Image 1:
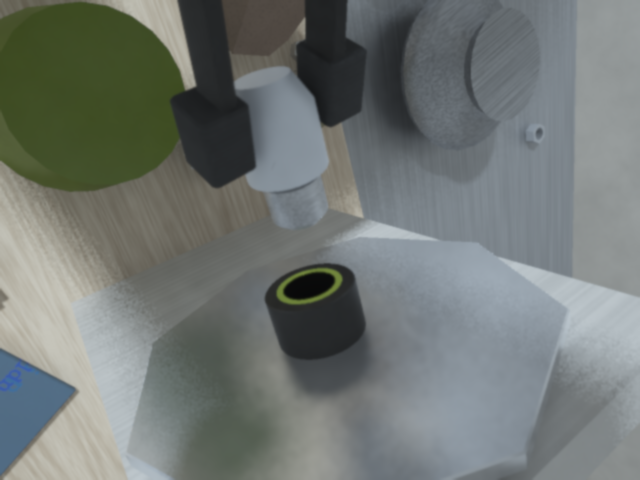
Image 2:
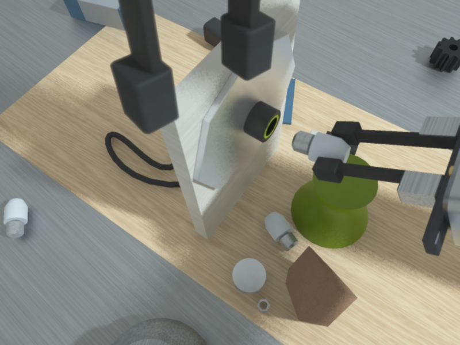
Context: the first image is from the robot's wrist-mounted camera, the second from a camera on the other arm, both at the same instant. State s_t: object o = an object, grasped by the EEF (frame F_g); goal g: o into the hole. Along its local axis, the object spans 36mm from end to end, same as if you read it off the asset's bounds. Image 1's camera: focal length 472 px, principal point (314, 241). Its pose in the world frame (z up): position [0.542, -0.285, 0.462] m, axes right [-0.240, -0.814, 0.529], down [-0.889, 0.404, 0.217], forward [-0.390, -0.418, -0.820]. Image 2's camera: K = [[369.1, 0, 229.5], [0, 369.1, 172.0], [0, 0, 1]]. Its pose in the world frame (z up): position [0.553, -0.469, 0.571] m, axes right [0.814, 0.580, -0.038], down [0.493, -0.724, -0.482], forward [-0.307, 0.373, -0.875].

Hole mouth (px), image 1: (309, 285)
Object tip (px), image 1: (302, 218)
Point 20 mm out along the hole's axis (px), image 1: (290, 218)
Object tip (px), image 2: (294, 139)
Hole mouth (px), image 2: (271, 126)
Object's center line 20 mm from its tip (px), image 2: (322, 148)
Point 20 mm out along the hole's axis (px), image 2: (296, 140)
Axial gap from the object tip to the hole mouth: 0.0197 m
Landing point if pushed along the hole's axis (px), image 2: (270, 126)
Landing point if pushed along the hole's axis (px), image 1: (320, 284)

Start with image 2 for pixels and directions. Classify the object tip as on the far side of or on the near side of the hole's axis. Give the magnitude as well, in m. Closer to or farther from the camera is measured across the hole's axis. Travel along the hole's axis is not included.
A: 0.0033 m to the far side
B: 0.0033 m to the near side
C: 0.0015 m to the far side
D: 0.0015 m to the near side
B

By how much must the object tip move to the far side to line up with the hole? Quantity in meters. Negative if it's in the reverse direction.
0.0033

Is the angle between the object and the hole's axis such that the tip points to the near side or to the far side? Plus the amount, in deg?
5.2° to the far side

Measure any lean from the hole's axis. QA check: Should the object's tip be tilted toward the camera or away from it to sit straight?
The tip should be tilted 5.2° toward the camera.

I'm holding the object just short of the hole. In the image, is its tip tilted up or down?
Down

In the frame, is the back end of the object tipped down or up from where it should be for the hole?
up

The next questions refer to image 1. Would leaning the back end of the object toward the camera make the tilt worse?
Yes

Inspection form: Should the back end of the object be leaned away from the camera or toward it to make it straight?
The back end should be leaned 11.4° away from the camera.
